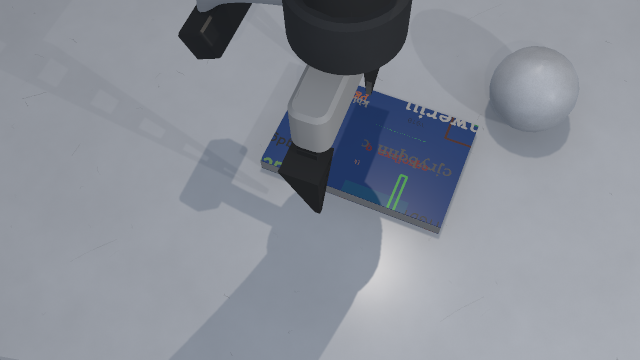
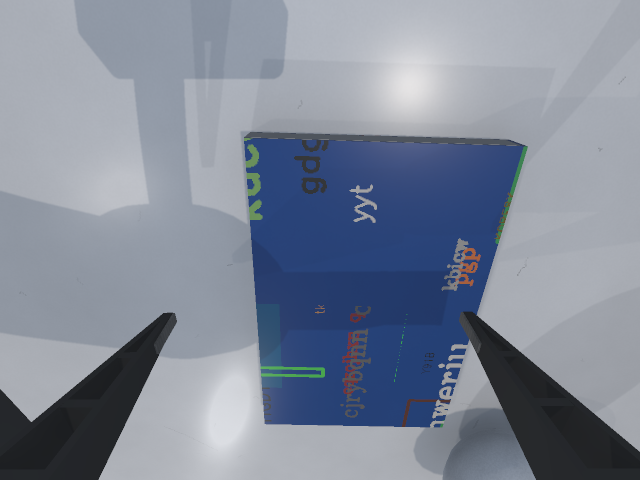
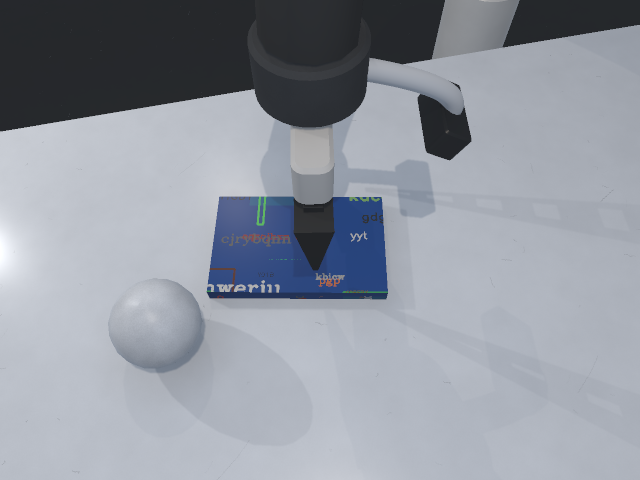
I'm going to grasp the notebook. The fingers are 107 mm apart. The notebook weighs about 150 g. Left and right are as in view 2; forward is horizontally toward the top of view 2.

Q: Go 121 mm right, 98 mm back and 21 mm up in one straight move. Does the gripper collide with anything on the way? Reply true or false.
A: false
